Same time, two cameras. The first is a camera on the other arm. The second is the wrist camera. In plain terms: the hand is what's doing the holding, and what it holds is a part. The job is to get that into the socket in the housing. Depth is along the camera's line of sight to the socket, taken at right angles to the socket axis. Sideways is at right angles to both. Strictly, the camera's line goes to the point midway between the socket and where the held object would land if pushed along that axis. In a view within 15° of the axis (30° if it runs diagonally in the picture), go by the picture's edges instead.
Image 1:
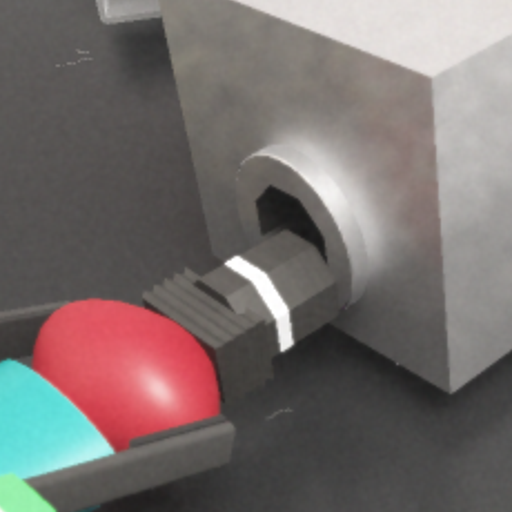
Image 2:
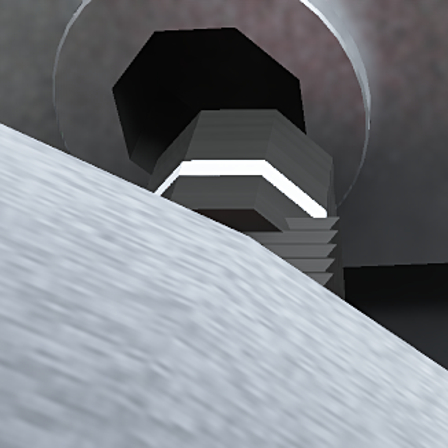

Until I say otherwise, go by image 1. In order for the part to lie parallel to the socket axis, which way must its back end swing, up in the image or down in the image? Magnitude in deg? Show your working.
Leading end at (306, 276)
50 mm back along its center line: (131, 382)
If it were straight, that would be at (131, 384)
The difference has a component of 1.8 px up in the image
At about 4.74 px/mm, that's 1.8 / 4.74 = 0.4 mm
Its back end leans asin(0.4 / 50) = 0° that way
So: 0°
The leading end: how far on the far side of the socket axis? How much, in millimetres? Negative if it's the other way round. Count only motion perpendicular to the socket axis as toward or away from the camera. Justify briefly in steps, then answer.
Image 1: leading end at (306, 276), socket at (291, 236)
Image 2: leading end at (250, 186), socket at (212, 120)
Let g be the gap along the axis, d the offset away from image 1's camera, and s the offset downward in image 1
s ≈ 9.6 mm
In image 1 it looks 1.8 mm out along the axis: 0.87 g + 0.49 d - 0.01 s = 1.8
In image 2 it looks 6.3 mm out along the axis: 0.47 g + 0.81 d + 0.36 s = 6.3
Solving: g = 0.3 mm, d = 3.3 mm
So: 3.3
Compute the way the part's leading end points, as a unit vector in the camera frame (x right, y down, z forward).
[0.71, -0.51, 0.49]
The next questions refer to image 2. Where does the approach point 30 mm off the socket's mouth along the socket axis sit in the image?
(172, 247)
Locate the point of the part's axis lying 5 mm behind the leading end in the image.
(245, 204)
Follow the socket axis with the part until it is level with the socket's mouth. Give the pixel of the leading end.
(250, 185)
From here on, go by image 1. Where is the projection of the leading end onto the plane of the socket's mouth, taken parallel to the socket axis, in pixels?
(307, 276)
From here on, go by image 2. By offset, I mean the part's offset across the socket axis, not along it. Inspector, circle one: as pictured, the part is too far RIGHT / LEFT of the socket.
Right
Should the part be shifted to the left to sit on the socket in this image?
Yes
